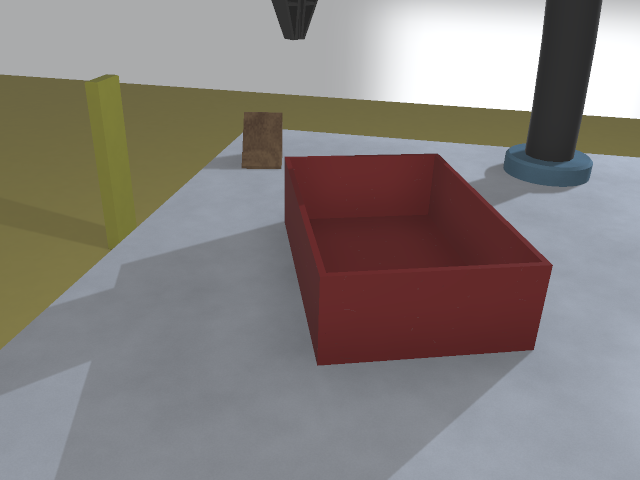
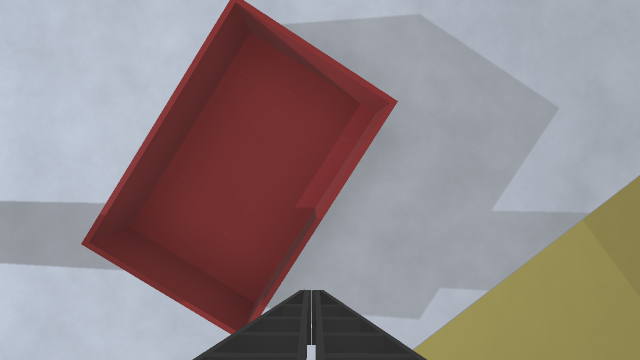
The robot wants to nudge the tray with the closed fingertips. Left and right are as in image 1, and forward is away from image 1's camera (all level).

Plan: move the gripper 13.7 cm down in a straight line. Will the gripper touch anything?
Yes.
